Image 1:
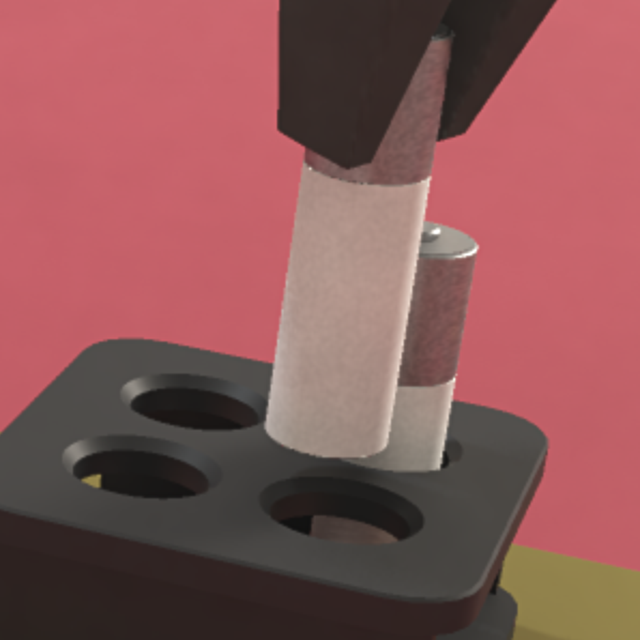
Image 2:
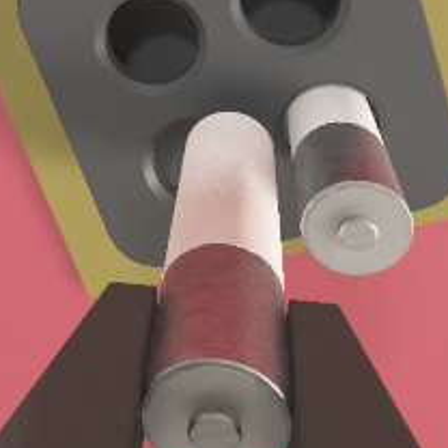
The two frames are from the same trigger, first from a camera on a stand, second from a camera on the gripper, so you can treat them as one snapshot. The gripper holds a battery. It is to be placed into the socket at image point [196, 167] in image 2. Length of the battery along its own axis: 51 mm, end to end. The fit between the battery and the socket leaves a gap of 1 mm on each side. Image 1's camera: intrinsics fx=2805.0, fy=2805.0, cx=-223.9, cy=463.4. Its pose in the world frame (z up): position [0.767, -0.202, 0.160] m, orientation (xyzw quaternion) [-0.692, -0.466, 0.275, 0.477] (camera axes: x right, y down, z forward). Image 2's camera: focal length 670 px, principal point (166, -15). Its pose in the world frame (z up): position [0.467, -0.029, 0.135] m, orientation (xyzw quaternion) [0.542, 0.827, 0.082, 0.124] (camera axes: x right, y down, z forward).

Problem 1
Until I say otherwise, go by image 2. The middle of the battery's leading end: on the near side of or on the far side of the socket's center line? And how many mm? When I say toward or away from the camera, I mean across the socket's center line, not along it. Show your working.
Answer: Image 2: tip at (229, 150), socket at (196, 167)
Image 1: tip at (325, 437), socket at (341, 509)
Let g be the gap along the axis, d the offset away from image 2's camera, and s the offset to the right in image 2
s ≈ 5.2 mm
In image 2 it looks -3.4 mm out along the axis: 0.52 g + 0.86 d - 0.04 s = -3.4
In image 1 it looks 8.2 mm out along the axis: 0.92 g - 0.21 d + 0.33 s = 8.2
Solving: g = 5.4 mm, d = -7.0 mm
Answer: Near side, 7.0 mm

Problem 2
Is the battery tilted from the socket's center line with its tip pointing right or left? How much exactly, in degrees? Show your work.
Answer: Tip at (229, 150)
50 mm back along its center line: (215, 425)
If it were straight, that would be at (215, 425)
The difference has a component of 0.0 px left
At about 10.97 px/mm, that's 0.0 / 10.97 = 0.0 mm
Its tail end leans asin(0.0 / 50) = 0° that way
Answer: 0 degrees
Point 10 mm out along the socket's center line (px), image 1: (353, 430)
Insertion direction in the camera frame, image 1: [-0.06, 0.92, 0.39]
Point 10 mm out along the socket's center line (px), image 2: (192, 199)
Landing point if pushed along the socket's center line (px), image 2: (230, 134)
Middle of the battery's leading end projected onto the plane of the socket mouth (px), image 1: (319, 479)
